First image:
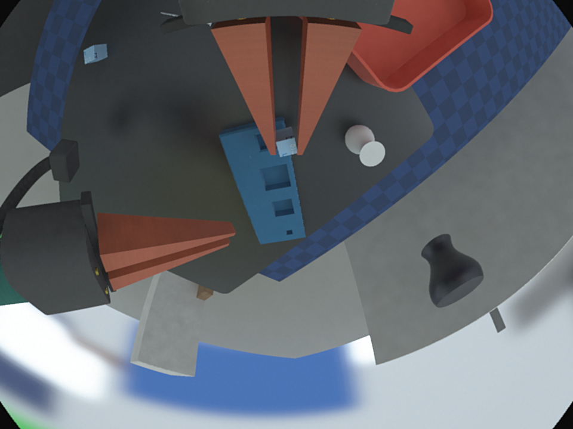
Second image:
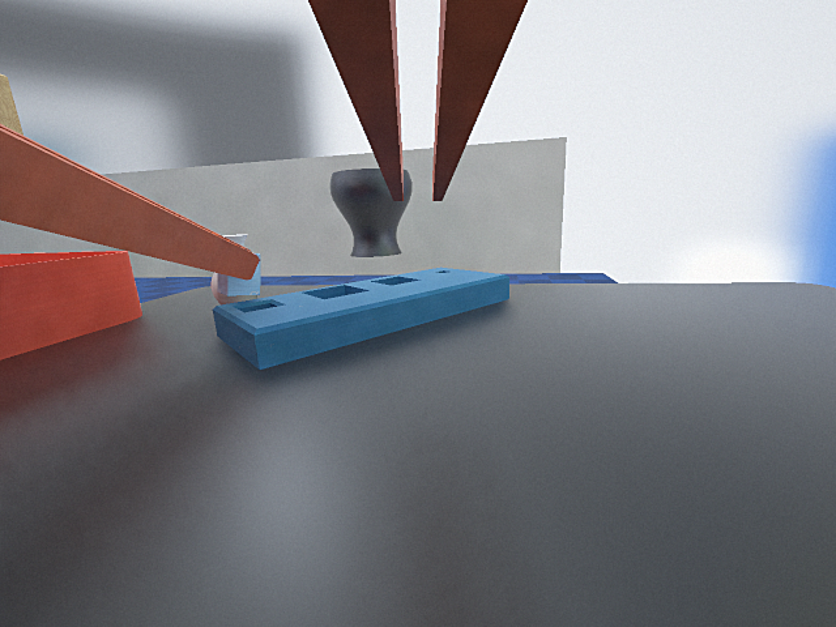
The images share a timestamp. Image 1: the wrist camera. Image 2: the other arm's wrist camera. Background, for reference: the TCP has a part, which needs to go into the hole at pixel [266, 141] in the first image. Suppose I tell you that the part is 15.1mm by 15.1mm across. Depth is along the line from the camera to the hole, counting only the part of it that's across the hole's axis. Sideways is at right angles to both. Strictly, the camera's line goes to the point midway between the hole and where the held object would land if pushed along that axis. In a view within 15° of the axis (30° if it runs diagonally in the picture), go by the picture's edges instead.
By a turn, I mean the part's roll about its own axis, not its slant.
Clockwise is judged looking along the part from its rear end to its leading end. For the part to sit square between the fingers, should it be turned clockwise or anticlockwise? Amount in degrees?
clockwise, 12 deg

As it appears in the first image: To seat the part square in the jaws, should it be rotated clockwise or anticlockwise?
clockwise

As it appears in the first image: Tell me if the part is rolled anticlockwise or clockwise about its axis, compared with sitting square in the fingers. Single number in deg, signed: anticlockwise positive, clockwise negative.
12
